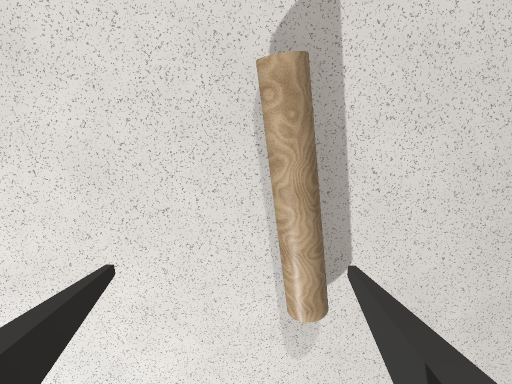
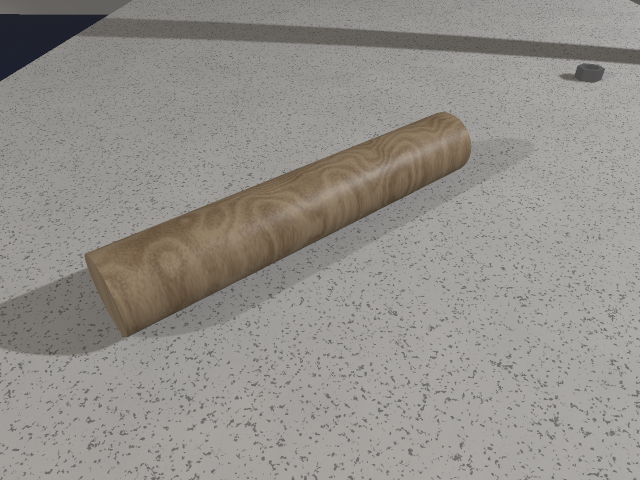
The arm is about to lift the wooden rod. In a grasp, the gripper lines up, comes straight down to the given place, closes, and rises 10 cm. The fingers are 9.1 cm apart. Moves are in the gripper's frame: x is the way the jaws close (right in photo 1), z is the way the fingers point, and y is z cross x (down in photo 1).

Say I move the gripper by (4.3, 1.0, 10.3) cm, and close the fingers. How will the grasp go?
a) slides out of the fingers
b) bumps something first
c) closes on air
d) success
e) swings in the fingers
a
